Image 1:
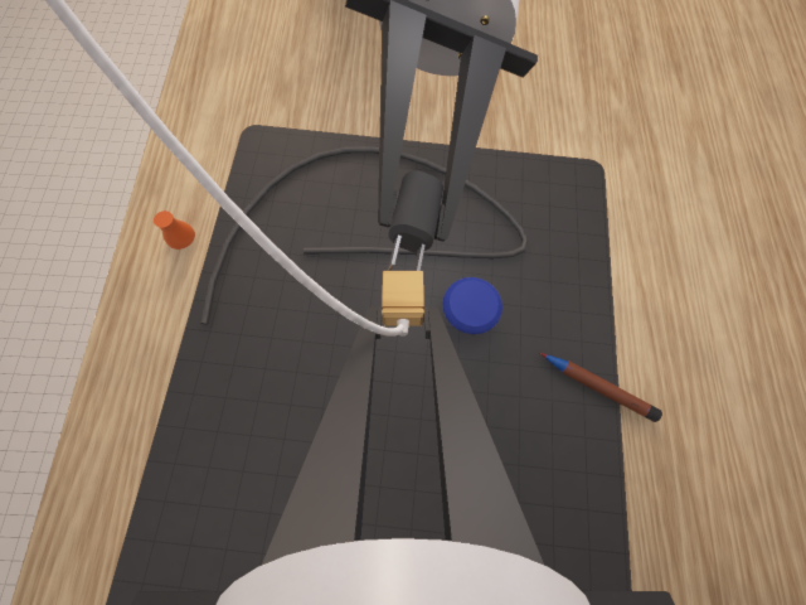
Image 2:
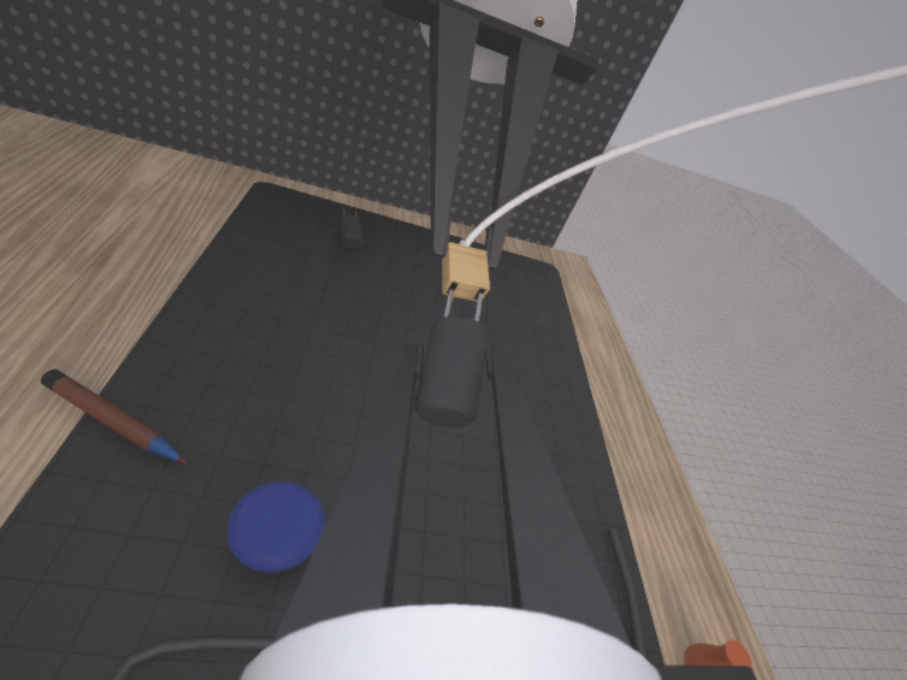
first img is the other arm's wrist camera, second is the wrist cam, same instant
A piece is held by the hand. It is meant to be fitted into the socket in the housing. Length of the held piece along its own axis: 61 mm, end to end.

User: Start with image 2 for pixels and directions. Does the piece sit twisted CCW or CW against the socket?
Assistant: It sits twisted 20° CCW.
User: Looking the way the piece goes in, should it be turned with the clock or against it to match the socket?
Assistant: With it
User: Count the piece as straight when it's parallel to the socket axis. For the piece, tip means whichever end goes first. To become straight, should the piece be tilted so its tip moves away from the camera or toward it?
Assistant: It should be tilted so its tip moves toward the camera.
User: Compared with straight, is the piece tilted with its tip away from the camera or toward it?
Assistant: It's tilted with its tip away from the camera.
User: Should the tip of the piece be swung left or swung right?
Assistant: It should be swung left.
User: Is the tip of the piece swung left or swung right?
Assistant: It's swung right.
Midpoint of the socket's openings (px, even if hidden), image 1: (402, 276)
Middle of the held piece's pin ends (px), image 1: (403, 272)
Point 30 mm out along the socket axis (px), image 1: (402, 227)
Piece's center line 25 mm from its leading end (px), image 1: (412, 232)
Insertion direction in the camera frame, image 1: [0.00, 0.86, -0.51]
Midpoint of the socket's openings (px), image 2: (466, 291)
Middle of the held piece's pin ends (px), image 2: (466, 296)
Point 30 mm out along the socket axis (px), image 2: (469, 348)
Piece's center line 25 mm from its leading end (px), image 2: (458, 340)
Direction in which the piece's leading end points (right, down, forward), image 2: [0.14, -0.77, 0.62]
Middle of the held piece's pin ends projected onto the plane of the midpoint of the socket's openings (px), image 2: (465, 291)
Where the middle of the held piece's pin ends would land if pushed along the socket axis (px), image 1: (403, 277)
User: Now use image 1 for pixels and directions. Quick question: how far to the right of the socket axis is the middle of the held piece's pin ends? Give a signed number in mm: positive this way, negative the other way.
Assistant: 0.1
